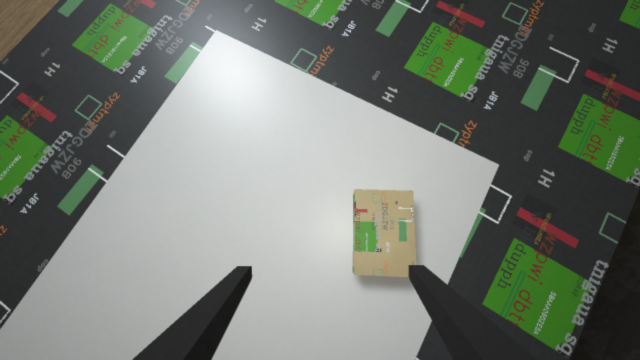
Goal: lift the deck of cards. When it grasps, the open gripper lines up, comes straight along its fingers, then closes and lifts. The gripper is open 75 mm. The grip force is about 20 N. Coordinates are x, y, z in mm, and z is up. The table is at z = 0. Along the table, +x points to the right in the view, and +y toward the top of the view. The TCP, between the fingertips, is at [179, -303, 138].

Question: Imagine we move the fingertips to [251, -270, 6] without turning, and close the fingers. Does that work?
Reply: No.
